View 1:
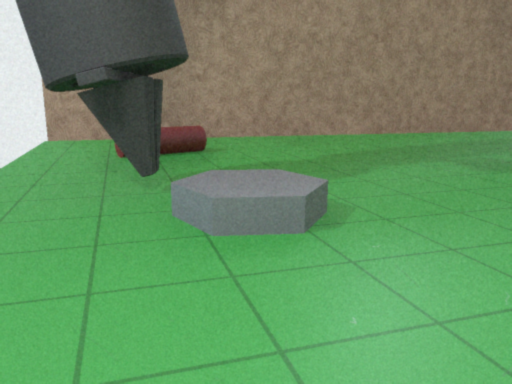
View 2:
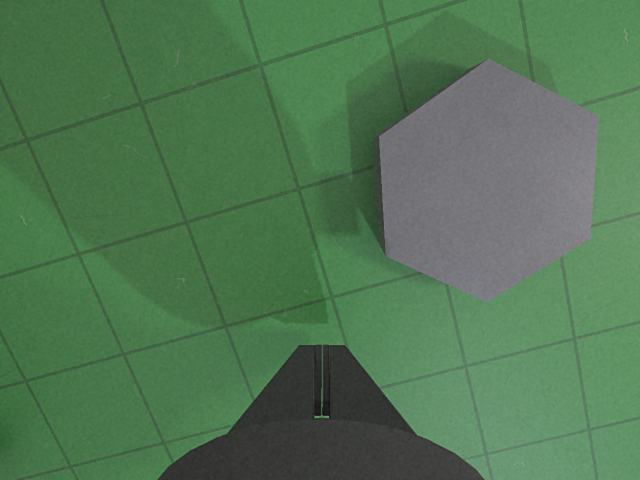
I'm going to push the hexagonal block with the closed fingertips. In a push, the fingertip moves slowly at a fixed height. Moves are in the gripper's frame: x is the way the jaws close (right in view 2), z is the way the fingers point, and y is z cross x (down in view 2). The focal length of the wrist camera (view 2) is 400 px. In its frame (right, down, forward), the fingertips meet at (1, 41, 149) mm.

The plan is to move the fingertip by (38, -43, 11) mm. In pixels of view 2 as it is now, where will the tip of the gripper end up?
(431, 235)

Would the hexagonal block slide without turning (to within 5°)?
Yes

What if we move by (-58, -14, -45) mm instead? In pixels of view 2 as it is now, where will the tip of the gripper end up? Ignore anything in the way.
(98, 433)

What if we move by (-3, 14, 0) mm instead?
(314, 378)

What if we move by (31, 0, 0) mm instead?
(406, 351)
